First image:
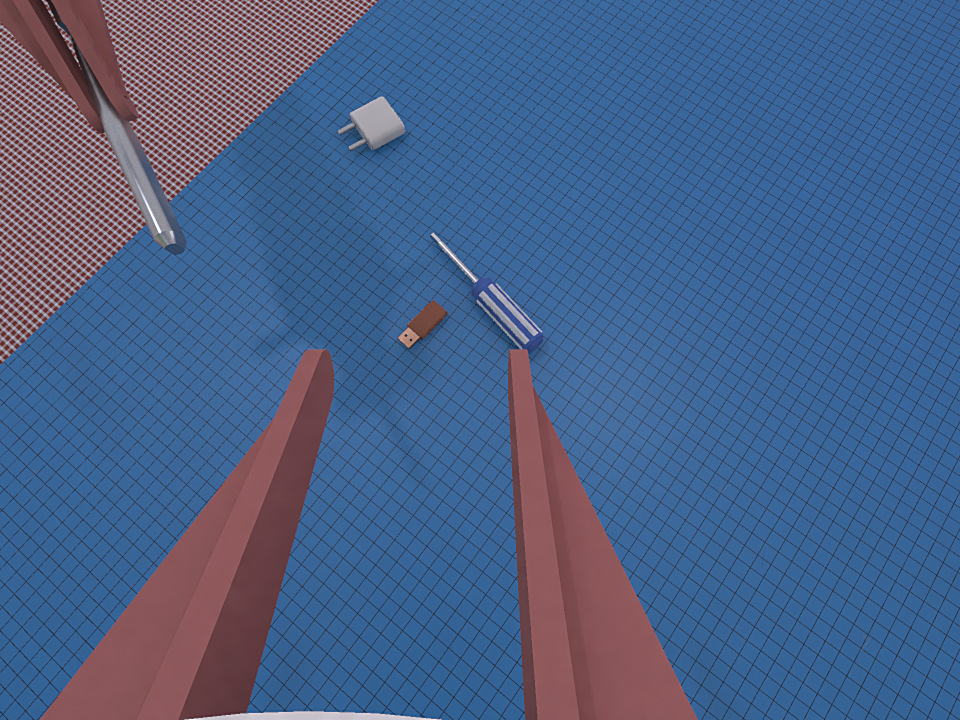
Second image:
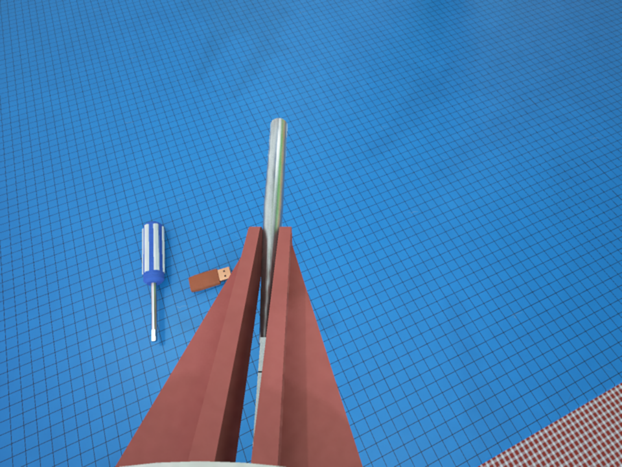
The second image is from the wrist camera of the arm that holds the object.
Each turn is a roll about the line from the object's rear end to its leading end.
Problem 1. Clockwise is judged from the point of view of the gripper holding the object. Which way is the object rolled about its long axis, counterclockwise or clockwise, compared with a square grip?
clockwise
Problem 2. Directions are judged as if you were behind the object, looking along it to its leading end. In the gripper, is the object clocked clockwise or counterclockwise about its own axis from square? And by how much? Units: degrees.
clockwise, 5°
